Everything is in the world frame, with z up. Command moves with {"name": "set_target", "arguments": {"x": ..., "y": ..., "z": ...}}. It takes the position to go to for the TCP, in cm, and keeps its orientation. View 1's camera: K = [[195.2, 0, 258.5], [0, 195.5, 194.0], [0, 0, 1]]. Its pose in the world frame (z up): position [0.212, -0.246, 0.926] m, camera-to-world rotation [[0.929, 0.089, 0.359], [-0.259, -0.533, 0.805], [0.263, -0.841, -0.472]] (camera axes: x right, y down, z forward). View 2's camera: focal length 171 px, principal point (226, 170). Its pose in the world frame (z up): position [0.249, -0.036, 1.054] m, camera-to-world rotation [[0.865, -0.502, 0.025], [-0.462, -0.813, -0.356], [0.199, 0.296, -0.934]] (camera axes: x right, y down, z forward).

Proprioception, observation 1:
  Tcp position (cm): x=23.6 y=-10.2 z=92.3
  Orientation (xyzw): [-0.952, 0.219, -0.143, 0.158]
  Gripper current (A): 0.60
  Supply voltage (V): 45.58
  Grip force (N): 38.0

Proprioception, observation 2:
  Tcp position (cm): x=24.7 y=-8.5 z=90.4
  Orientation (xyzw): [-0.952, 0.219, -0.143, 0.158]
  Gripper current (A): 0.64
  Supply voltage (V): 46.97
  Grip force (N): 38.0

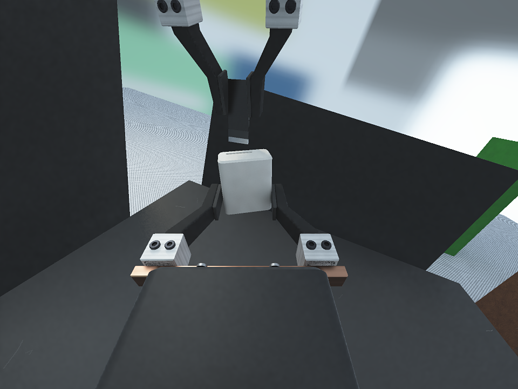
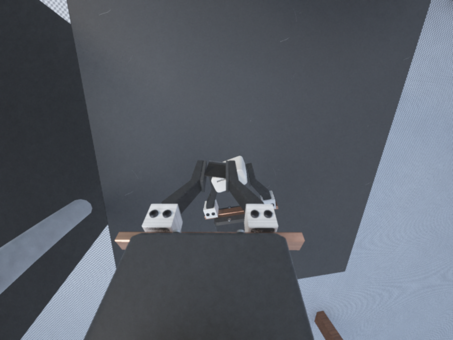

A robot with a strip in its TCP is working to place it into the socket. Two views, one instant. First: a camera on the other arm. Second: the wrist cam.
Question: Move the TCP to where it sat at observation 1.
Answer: {"name": "set_target", "arguments": {"x": 23.6, "y": -10.2, "z": 92.3}}

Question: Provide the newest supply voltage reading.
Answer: 46.97 V
